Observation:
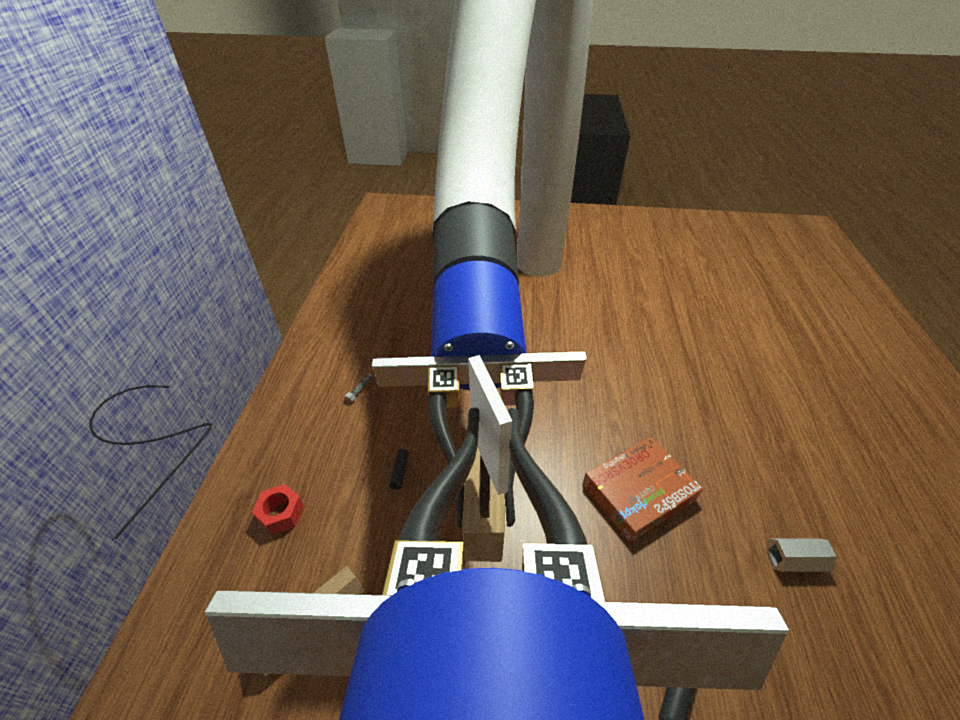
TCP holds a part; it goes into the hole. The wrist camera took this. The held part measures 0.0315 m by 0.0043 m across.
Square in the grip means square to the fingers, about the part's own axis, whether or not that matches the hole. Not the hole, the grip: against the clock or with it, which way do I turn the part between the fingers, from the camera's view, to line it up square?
with
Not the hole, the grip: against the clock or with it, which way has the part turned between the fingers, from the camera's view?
against
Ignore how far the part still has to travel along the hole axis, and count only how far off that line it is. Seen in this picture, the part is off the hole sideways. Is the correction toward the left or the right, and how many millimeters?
Toward the left, 1.8 mm
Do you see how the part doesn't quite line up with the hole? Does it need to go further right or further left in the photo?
It needs to go further left.
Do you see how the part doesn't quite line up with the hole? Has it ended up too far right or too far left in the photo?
It's ended up too far right.
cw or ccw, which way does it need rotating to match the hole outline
cw
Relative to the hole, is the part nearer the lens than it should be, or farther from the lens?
Farther
